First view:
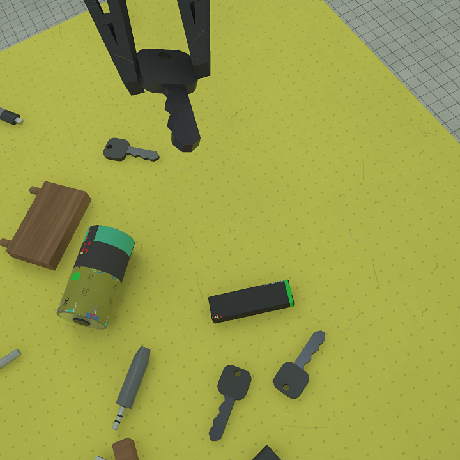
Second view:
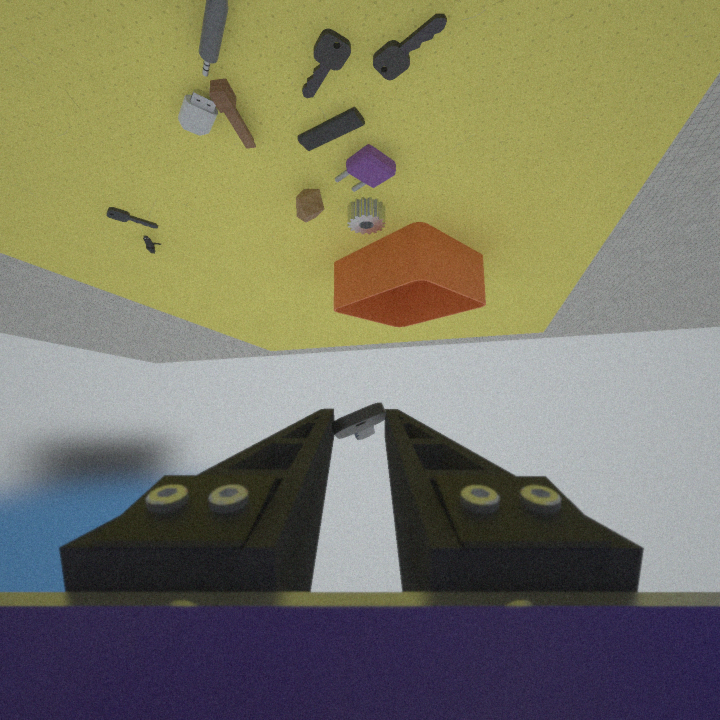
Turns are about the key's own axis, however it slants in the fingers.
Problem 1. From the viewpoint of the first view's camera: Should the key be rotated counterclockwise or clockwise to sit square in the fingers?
Counterclockwise

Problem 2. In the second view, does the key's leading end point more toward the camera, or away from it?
Away

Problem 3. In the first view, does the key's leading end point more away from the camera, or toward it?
Toward
